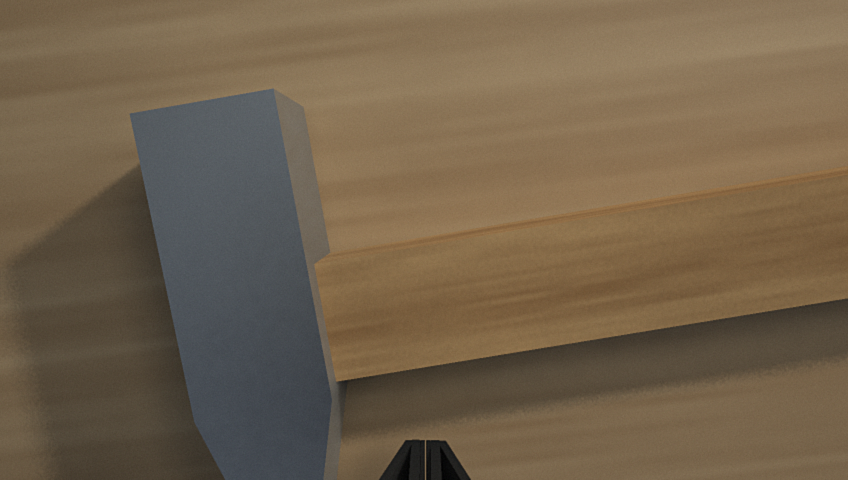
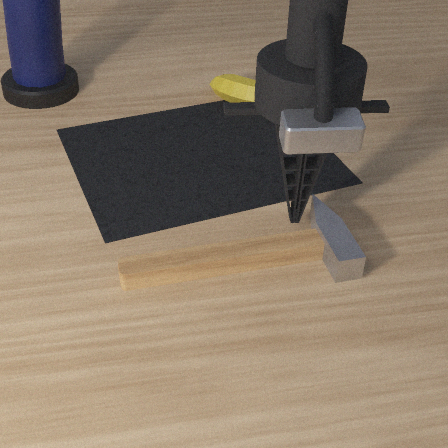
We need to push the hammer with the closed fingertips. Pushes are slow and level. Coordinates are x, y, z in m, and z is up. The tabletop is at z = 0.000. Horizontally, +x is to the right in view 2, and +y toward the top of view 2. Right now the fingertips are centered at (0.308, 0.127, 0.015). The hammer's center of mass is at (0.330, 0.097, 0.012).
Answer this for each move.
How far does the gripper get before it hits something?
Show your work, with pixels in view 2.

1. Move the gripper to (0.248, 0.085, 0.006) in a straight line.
Path of the gripper's tip: (293, 219) to (227, 255)
Height above the table: 0.015 m to 0.006 m
After 0.040 m, a finger hits the hammer at (265, 235).
Answer: About 0.040 m
